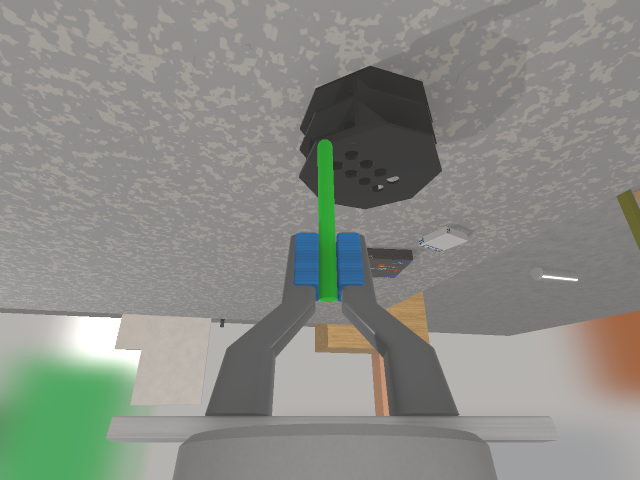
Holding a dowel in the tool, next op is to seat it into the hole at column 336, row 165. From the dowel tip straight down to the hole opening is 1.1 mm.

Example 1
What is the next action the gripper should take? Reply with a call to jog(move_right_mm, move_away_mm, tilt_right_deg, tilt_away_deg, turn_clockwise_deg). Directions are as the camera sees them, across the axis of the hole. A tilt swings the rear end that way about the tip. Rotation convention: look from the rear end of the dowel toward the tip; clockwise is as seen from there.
jog(5.3, 20.5, 0, 1, 0)
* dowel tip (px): [324, 141]
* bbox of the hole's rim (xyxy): [329, 161, 343, 170]
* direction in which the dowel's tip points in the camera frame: [-0.01, -0.91, 0.42]
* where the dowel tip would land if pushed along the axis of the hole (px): [324, 139]
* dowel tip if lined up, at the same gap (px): [336, 167]
